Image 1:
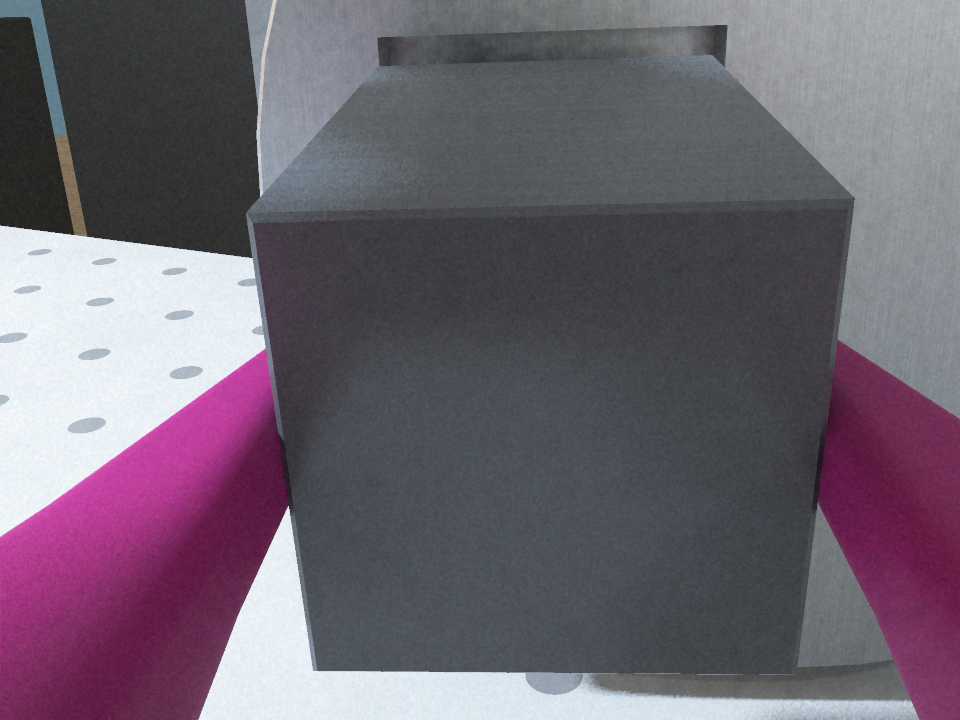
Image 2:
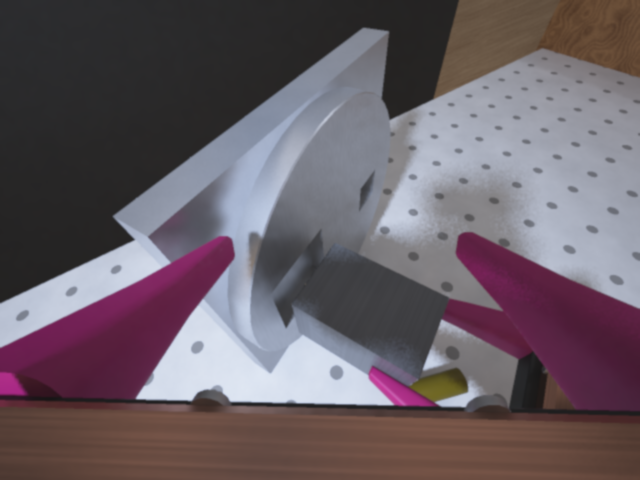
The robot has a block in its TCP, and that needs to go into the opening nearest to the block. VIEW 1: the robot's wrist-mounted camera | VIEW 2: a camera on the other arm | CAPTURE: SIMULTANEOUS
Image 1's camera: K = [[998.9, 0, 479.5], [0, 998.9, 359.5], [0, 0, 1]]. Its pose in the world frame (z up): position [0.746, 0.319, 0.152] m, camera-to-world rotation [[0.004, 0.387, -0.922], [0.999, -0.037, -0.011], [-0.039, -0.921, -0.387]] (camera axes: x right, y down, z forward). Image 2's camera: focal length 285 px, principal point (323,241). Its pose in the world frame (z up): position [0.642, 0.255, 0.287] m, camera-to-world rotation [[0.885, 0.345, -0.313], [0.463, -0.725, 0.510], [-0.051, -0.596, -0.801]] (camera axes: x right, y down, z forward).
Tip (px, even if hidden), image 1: (545,219)
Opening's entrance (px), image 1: (552,202)
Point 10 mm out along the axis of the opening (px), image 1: (552,217)
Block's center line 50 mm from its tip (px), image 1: (546,348)
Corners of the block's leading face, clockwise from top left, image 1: (383,69), (706,59), (690,354), (406,358)
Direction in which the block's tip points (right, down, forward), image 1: [0.06, -0.43, 0.90]
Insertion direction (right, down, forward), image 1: [0.06, -0.39, 0.92]
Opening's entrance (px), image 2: (302,280)
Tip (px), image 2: (315,289)
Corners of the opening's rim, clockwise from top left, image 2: (321,227), (325,270), (286,328), (270,294)
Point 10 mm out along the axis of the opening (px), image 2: (314,286)
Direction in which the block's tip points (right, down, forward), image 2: [-0.86, -0.41, 0.31]
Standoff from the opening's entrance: 11.3 mm
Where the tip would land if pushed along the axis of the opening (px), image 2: (302,282)
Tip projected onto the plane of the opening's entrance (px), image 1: (545,202)

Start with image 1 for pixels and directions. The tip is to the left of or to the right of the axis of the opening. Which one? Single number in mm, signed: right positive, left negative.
-1.2

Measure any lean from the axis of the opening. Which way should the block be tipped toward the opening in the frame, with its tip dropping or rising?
dropping

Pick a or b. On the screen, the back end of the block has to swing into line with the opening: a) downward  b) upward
b

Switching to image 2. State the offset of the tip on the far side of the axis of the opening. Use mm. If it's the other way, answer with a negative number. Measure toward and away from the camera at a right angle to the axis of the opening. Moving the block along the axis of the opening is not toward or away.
-0.5

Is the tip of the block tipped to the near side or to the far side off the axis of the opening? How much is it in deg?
Near side, 2°
